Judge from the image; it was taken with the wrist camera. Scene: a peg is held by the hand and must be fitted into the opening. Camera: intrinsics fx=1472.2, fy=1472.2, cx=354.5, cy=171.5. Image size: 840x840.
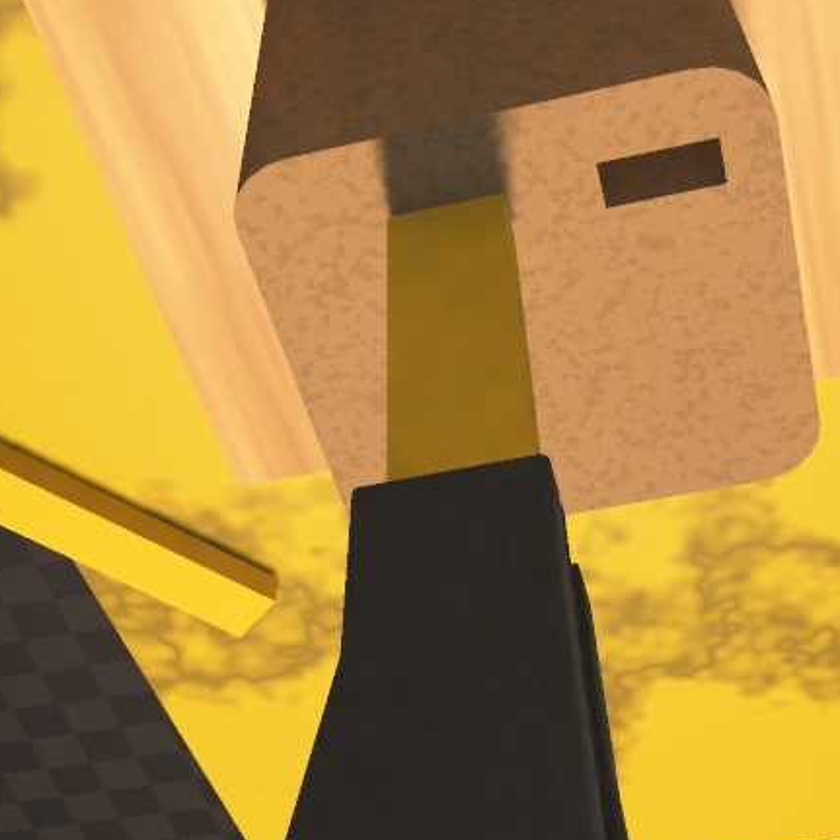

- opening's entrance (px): (661, 173)
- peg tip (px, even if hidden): (450, 223)
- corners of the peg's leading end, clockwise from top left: (393, 217), (499, 195), (508, 229), (403, 251)
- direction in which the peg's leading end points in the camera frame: [0.02, -0.55, 0.83]
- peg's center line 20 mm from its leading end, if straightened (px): (457, 335)
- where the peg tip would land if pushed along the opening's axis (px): (450, 218)
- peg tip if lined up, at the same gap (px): (663, 178)

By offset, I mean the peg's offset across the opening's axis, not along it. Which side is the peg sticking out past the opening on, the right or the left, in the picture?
left

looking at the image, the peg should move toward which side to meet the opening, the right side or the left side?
the right side

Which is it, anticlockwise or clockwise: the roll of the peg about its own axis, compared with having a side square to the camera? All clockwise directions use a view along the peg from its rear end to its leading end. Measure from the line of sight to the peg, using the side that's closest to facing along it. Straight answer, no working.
anticlockwise

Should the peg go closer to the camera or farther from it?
Closer

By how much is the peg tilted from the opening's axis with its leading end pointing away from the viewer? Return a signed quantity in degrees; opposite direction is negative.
0.0

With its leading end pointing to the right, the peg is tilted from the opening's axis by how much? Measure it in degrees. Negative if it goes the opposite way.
-0.2
